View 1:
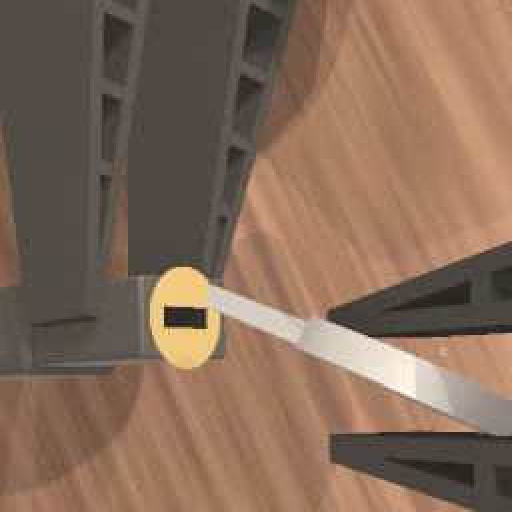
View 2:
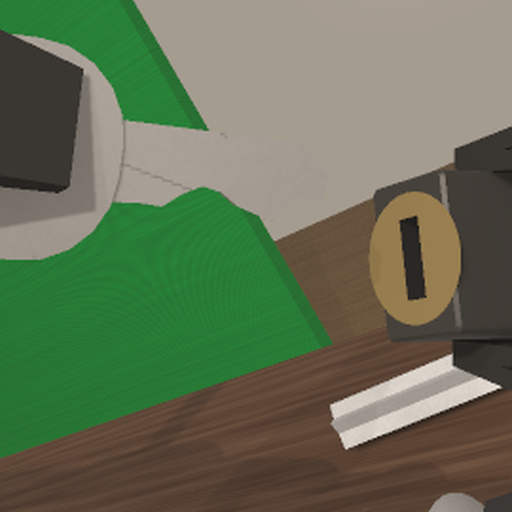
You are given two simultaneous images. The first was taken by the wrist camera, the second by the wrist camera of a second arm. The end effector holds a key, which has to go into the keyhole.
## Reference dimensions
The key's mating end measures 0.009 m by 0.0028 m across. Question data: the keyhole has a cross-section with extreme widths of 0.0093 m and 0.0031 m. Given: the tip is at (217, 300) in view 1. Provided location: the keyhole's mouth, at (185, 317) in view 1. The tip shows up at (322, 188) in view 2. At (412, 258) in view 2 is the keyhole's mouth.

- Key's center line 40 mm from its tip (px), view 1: (456, 398)
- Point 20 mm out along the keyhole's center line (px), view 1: (303, 306)
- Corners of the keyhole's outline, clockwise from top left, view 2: (399, 220), (417, 215), (426, 297), (407, 301)
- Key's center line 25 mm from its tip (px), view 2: (93, 158)
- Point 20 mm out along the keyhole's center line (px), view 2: (260, 257)
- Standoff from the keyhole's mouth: 12.2 mm
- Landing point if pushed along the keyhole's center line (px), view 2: (413, 190)
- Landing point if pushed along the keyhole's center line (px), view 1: (149, 307)

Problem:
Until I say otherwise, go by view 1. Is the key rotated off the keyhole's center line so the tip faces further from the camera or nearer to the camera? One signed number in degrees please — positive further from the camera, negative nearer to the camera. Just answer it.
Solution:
13.1

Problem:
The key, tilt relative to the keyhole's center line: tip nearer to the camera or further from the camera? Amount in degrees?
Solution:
Further, 13.1°

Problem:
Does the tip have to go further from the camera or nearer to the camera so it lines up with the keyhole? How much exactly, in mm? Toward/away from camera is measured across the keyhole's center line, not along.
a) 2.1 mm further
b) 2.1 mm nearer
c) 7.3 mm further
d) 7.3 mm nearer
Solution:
c

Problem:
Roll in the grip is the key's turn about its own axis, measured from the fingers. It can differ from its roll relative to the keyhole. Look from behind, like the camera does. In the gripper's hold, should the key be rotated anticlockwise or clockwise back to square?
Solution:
It should be rotated anticlockwise by 18.8 degrees.

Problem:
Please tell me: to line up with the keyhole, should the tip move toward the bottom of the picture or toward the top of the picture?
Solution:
Down

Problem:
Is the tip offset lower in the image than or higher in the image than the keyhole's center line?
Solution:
Higher

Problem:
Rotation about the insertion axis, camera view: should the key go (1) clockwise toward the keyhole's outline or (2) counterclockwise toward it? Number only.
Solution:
2

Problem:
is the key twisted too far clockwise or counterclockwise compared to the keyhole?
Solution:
clockwise

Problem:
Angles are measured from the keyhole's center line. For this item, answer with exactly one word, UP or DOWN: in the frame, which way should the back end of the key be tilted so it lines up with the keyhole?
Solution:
UP

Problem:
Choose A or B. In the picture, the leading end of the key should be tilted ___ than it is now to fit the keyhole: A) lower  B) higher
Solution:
A

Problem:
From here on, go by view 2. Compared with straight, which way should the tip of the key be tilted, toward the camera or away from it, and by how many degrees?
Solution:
Away from the camera, 22.1°
